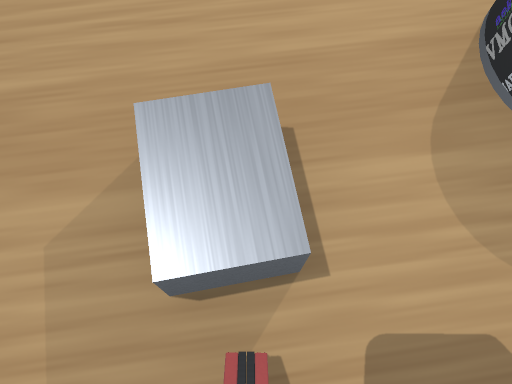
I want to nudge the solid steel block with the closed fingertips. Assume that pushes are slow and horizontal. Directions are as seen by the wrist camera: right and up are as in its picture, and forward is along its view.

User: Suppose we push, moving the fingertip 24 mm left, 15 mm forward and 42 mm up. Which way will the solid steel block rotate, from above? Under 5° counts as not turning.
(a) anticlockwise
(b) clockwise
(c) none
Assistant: b

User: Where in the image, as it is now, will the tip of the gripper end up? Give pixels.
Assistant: [172, 219]

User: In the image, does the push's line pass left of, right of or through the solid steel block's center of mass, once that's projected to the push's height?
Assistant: Left of it
